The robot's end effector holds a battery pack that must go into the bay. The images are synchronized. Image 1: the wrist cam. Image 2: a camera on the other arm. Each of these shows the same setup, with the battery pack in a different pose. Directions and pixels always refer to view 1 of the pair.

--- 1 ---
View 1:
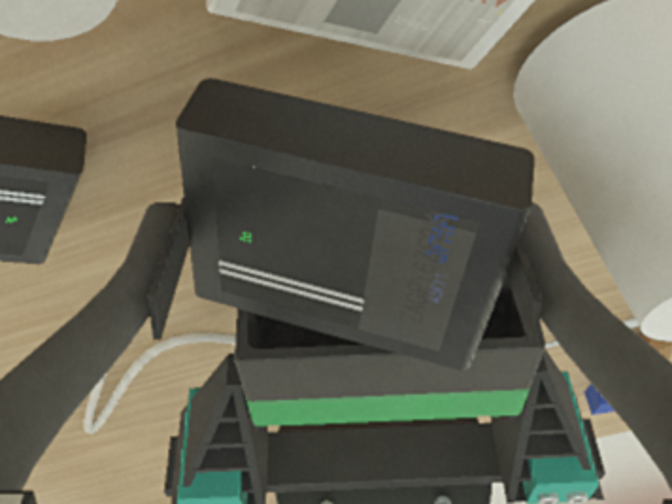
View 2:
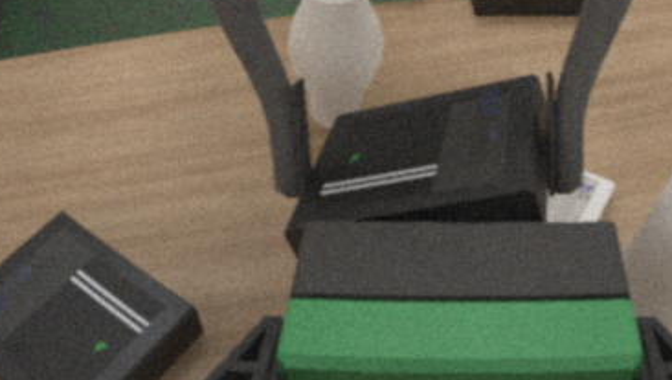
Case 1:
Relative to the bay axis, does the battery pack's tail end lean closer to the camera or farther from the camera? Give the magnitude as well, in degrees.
farther, 4 degrees
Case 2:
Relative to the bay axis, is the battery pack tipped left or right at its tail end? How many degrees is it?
right, 6 degrees
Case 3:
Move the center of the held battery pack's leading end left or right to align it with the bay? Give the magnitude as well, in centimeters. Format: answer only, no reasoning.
right, 1.11 cm

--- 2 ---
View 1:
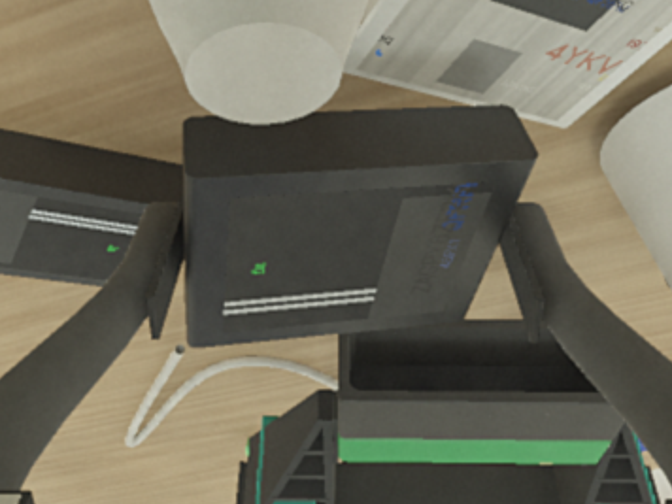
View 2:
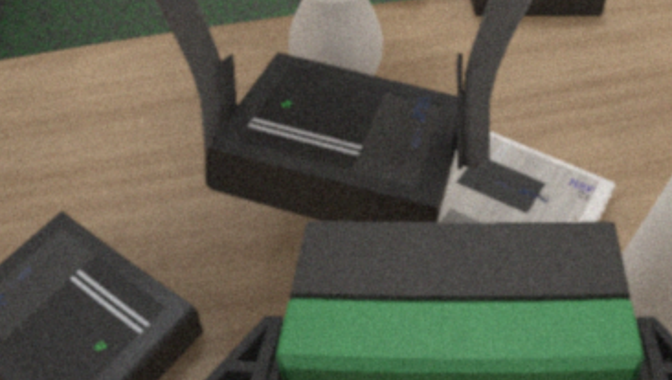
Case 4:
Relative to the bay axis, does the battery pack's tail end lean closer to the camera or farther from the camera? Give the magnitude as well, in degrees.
farther, 4 degrees
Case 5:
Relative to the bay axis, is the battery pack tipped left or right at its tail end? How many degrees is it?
right, 7 degrees
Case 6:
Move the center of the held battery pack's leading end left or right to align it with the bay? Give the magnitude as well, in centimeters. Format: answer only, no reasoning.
right, 3.46 cm

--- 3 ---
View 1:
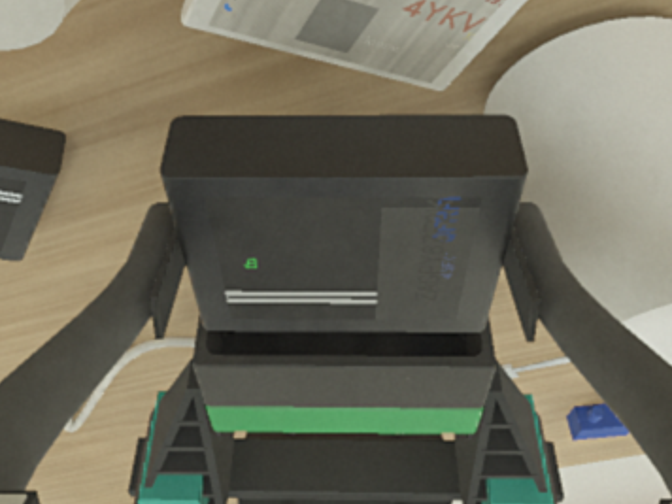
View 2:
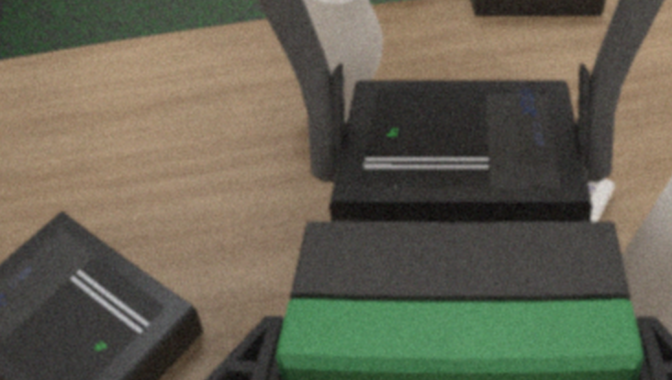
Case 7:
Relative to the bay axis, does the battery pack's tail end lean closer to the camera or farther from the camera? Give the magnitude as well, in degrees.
0 degrees
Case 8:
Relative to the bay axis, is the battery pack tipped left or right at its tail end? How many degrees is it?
0 degrees
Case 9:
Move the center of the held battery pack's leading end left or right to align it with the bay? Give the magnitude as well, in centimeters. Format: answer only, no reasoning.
0.00 cm

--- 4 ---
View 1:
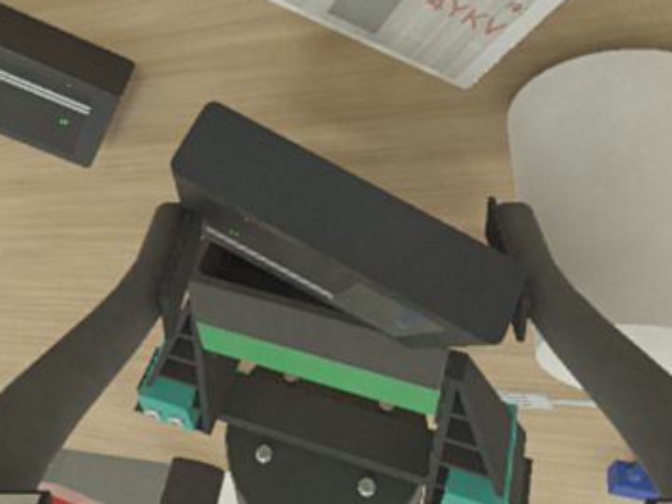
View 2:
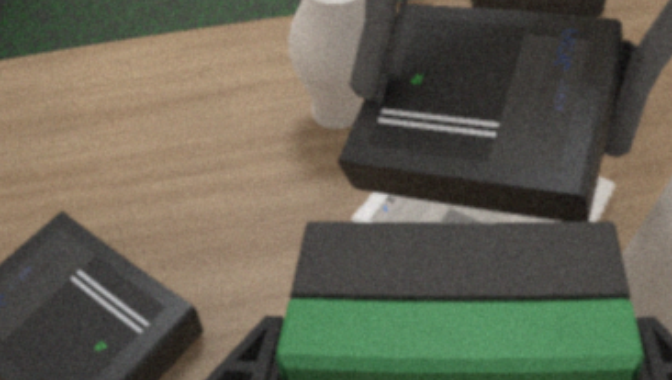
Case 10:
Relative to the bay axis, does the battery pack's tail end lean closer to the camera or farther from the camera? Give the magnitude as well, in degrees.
closer, 26 degrees
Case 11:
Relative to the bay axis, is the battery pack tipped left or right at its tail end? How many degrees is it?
right, 7 degrees
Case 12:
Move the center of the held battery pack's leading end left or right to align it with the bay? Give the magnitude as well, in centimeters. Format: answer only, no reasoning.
right, 0.19 cm

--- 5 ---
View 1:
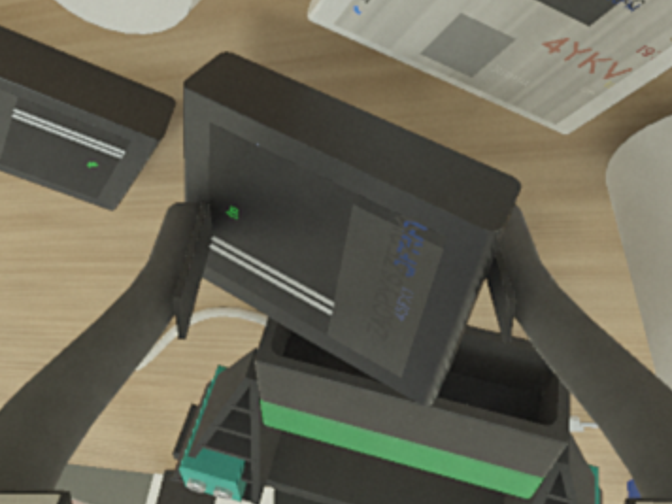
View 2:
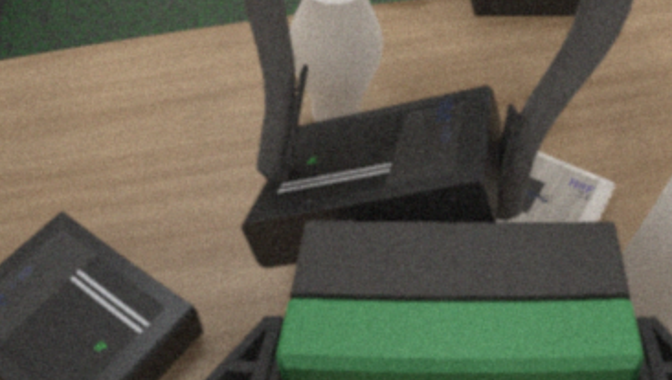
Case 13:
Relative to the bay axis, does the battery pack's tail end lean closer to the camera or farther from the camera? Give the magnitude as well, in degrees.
farther, 8 degrees
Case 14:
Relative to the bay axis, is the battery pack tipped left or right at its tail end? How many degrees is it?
right, 5 degrees
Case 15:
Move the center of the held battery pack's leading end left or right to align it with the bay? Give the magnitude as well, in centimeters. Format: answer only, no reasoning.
right, 2.18 cm
